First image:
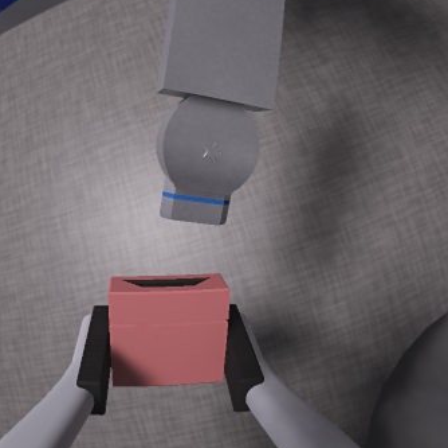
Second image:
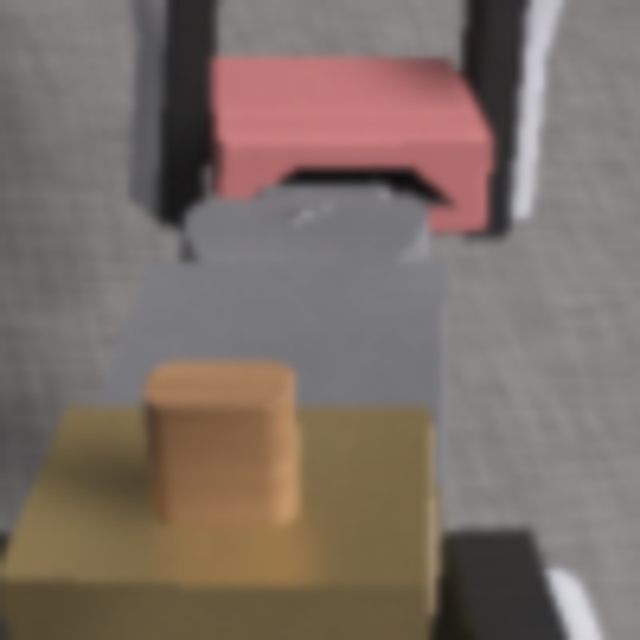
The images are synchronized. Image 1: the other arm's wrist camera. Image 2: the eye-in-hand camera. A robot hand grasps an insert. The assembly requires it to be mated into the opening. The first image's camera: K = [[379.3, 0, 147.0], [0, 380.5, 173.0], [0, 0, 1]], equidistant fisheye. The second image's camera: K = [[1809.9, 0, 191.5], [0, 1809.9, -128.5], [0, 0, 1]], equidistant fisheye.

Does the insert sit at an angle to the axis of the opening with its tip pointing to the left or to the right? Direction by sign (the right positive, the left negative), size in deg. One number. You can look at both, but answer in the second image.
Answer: 9
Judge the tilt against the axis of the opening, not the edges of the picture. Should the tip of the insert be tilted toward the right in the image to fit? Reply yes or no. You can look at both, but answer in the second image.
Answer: no
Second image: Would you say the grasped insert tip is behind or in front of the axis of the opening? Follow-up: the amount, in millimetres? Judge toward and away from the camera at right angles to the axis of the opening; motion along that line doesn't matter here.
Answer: in front, 6 mm
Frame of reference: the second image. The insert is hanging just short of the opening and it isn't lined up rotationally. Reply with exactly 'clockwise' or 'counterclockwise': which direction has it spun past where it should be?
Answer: counterclockwise
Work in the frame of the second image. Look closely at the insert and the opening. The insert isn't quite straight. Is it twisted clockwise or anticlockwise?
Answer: anticlockwise
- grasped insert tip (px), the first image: (194, 221)
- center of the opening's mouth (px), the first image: (167, 282)
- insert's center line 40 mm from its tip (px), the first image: (225, 13)
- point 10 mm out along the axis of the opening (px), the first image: (168, 236)
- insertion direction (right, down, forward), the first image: [0.01, 0.99, 0.10]
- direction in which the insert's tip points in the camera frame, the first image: [-0.15, 0.98, 0.09]
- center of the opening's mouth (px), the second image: (354, 187)
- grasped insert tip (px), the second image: (321, 194)
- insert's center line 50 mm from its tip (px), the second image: (260, 527)
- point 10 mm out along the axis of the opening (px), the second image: (366, 231)
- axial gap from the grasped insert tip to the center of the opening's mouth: 14 mm
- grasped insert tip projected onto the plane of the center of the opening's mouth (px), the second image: (307, 134)
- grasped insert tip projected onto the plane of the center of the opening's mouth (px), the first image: (192, 291)
